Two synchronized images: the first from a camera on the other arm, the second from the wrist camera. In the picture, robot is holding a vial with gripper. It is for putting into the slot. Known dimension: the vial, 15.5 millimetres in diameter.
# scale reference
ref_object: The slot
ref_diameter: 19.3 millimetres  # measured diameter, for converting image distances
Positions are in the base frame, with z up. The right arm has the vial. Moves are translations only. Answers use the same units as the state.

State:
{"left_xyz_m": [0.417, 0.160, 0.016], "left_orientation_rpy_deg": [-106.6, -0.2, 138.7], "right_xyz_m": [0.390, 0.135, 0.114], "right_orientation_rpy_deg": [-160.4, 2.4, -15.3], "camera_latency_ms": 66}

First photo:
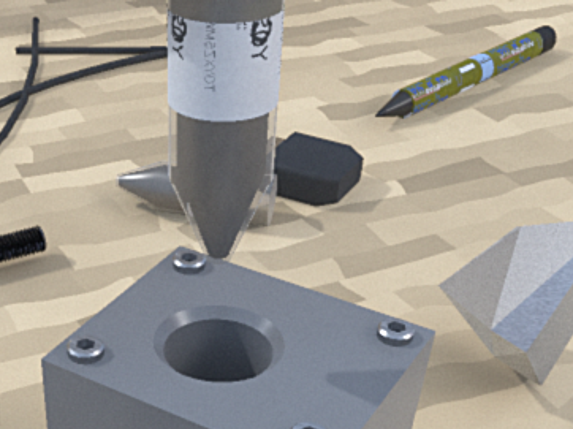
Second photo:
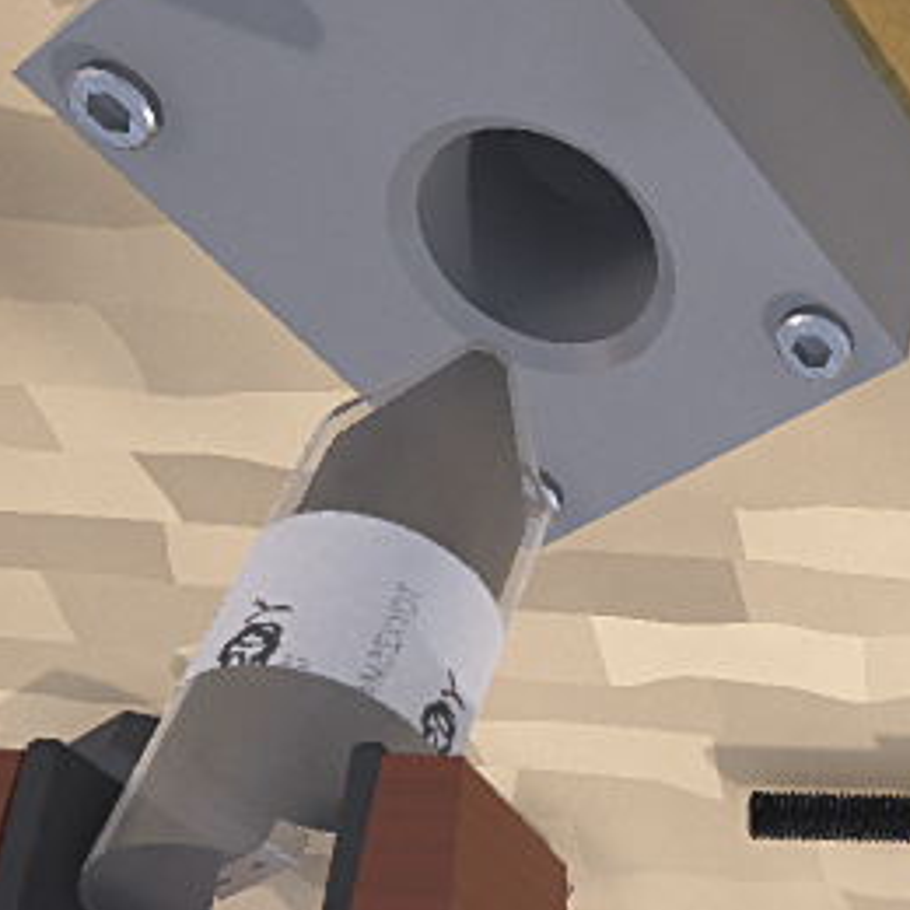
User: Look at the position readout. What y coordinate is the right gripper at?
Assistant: 0.135
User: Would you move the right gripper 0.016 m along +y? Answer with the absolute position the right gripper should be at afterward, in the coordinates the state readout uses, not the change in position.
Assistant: [0.390, 0.151, 0.114]
